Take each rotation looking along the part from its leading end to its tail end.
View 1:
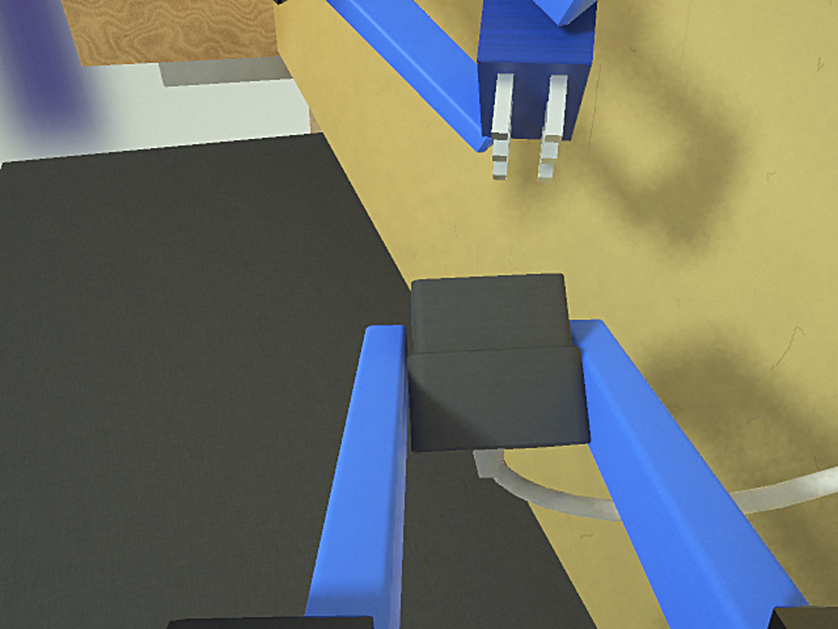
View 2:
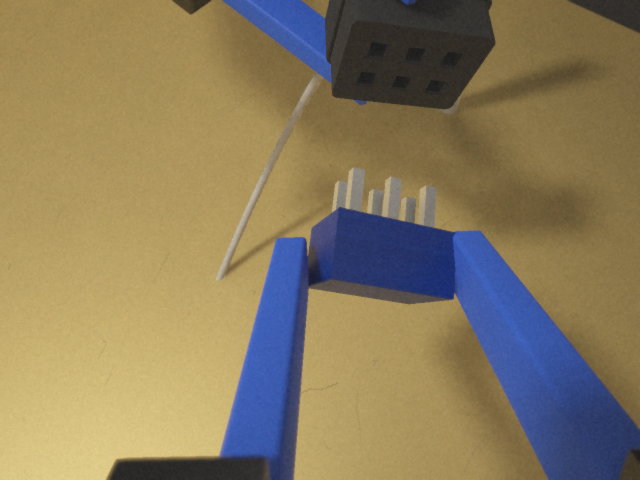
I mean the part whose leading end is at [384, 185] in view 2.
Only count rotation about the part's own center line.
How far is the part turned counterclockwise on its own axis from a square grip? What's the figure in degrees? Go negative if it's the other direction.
20.8
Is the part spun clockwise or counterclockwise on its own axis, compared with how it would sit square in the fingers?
Counterclockwise
